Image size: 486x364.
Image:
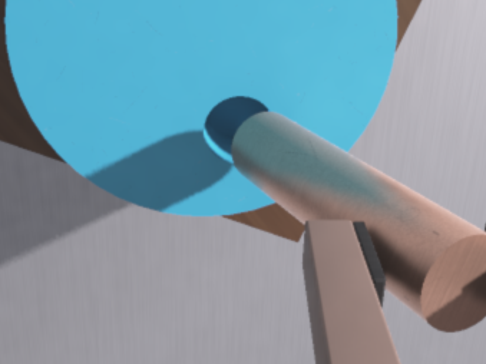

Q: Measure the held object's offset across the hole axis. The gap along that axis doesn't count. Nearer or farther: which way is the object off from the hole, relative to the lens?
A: Farther
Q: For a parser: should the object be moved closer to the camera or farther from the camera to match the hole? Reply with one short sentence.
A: It should be moved closer to the camera.
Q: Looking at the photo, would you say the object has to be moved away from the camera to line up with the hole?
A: No
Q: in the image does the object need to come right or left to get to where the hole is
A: left
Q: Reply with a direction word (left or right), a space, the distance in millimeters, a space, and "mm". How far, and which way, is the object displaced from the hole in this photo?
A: right 5.8 mm
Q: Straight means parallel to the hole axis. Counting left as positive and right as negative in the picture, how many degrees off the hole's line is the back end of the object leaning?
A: -20°
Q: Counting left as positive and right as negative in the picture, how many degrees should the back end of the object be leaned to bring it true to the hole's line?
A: 20°
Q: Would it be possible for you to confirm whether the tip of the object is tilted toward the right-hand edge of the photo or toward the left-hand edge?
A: It is tilted toward the left-hand edge.
